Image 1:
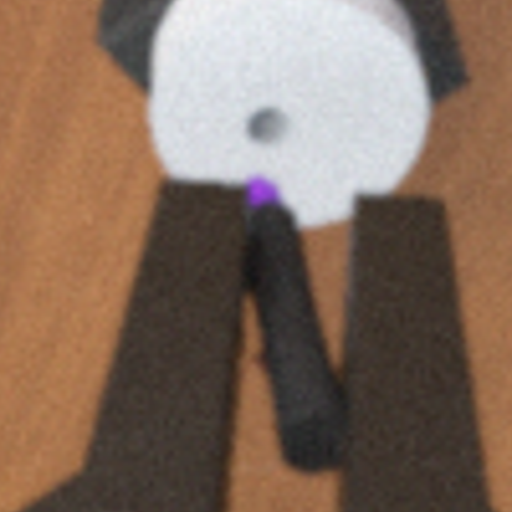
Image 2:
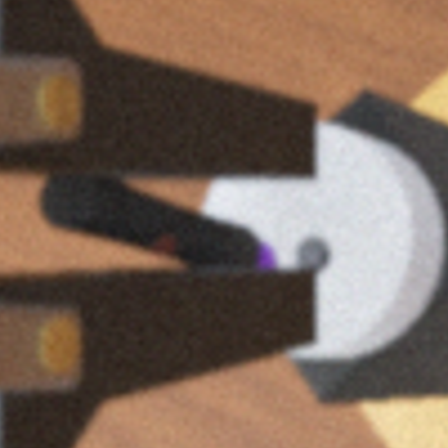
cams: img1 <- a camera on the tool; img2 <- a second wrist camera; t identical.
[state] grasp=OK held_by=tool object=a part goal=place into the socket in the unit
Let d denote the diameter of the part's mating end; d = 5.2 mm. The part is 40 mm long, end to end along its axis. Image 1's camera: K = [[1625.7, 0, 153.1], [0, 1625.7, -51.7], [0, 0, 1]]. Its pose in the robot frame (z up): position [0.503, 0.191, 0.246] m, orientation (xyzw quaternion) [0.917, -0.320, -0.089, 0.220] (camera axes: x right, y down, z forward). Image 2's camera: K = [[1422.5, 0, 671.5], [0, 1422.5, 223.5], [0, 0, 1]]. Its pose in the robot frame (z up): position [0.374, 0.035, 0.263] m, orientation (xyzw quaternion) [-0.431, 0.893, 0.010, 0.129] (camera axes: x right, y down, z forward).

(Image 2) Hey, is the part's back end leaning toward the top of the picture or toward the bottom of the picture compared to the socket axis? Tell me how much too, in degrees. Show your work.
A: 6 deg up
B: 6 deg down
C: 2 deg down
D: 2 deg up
Tip at (268, 263)
30 mm back along its center line: (129, 216)
If it were straight, that would be at (127, 245)
The difference has a component of 28.4 px toward the top of the picture
At about 9.14 px/mm, that's 28.4 / 9.14 = 3.1 mm
Its back end leans asin(3.1 / 30) = 6° that way, so its tip points toward the bottom of the picture
Answer: A
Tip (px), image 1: (256, 184)
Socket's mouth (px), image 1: (268, 127)
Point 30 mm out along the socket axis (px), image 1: (280, 291)
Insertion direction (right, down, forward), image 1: [0.02, -0.46, 0.89]
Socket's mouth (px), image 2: (313, 255)
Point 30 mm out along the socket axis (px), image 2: (189, 236)
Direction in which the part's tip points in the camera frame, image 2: [0.24, 0.20, 0.95]
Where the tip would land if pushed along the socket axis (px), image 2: (311, 269)
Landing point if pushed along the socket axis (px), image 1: (252, 126)
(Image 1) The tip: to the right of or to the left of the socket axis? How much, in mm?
Left, 1.9 mm
